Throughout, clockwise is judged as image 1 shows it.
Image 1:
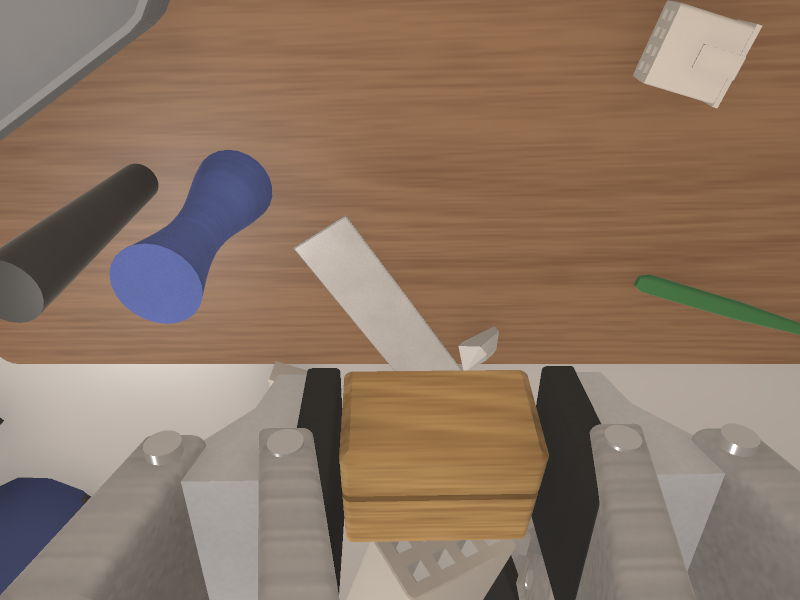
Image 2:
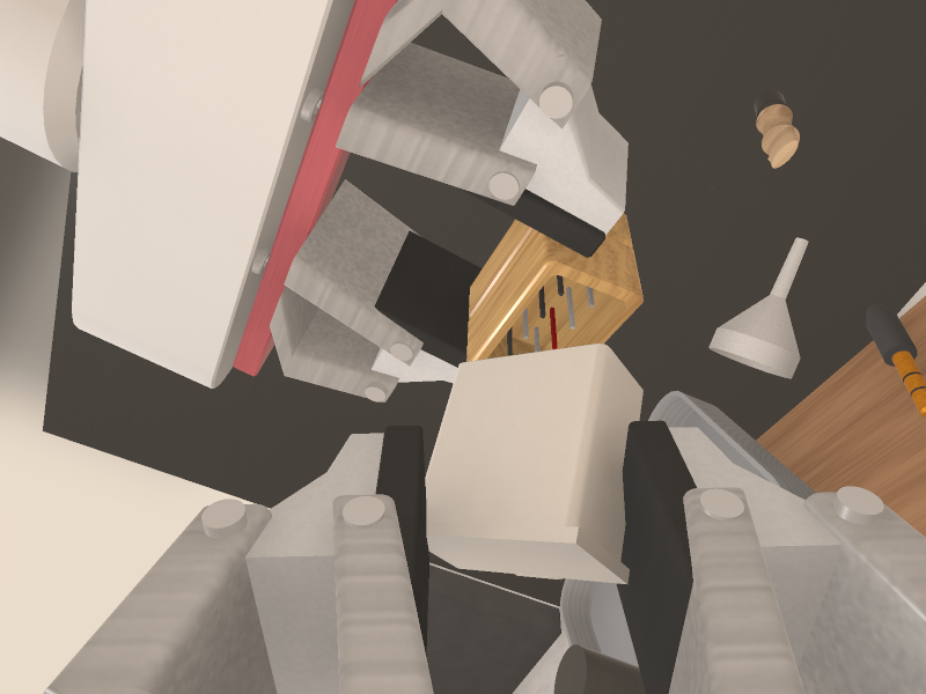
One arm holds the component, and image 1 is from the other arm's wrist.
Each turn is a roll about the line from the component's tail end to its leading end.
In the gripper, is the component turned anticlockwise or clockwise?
clockwise
